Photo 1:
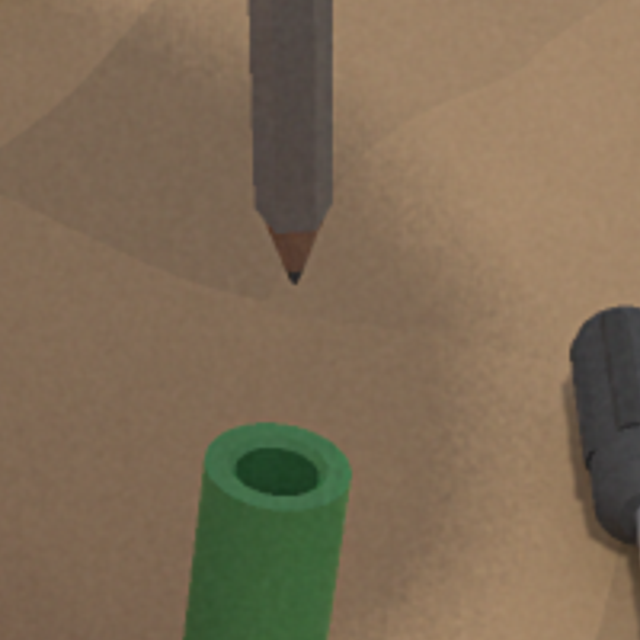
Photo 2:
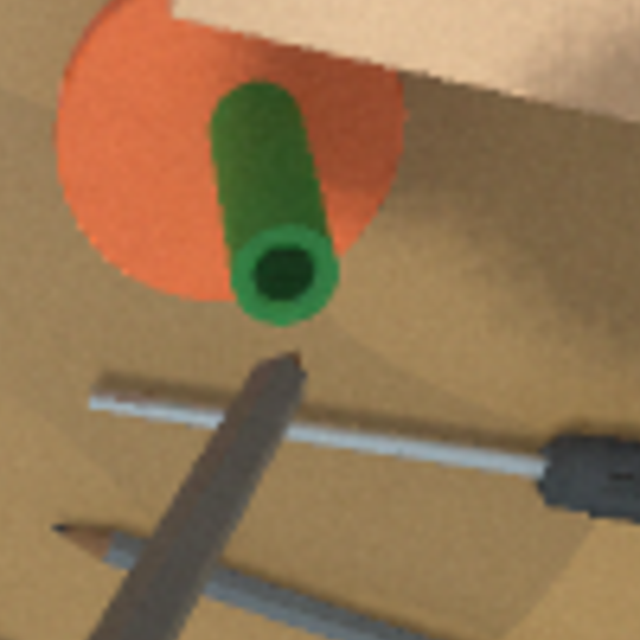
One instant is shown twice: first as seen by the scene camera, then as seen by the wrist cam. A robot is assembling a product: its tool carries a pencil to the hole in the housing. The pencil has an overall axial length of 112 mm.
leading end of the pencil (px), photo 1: (294, 281)
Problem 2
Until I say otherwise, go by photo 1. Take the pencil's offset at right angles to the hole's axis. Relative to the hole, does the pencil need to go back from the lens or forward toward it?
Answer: Back from the lens, 1.0 mm.
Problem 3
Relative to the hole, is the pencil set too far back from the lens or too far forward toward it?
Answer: Too far forward toward the lens, 1.0 mm.
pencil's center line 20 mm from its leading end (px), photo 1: (292, 144)
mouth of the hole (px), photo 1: (277, 465)
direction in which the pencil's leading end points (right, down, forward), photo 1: [0.03, 0.71, 0.70]
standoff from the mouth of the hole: 22.5 mm
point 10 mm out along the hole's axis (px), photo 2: (292, 312)
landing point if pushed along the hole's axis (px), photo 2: (279, 270)
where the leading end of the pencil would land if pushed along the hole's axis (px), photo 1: (270, 470)
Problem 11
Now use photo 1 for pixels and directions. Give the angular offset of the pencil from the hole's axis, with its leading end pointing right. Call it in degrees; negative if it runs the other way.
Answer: 5
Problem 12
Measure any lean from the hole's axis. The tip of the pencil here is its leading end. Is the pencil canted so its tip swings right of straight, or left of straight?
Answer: Right
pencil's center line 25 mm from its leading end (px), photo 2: (256, 422)
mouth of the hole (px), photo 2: (285, 276)
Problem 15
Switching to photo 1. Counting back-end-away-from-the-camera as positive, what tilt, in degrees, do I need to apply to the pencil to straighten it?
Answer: 19 degrees
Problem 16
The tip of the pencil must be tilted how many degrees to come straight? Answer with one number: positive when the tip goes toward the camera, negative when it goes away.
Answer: +19°
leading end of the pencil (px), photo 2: (295, 352)
